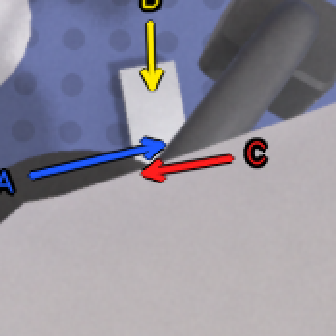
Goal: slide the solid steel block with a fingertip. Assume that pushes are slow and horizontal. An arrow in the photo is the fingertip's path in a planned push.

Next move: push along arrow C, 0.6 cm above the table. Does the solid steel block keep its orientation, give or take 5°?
No
